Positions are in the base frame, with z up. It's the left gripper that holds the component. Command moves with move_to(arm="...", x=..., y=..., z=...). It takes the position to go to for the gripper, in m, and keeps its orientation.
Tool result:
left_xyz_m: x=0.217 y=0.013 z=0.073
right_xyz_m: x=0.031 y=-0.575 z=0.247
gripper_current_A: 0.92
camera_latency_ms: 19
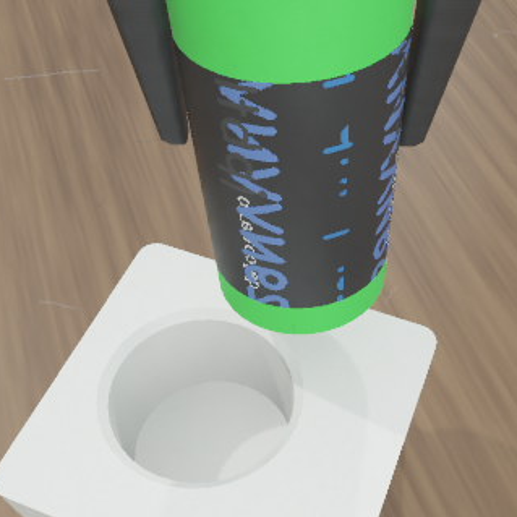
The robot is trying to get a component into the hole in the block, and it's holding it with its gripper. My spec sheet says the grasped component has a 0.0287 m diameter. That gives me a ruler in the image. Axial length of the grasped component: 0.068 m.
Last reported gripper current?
0.92 A

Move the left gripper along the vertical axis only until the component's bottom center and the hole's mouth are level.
move_to(arm="left", x=0.217, y=0.013, z=0.063)

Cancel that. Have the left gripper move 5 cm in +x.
move_to(arm="left", x=0.267, y=0.013, z=0.073)
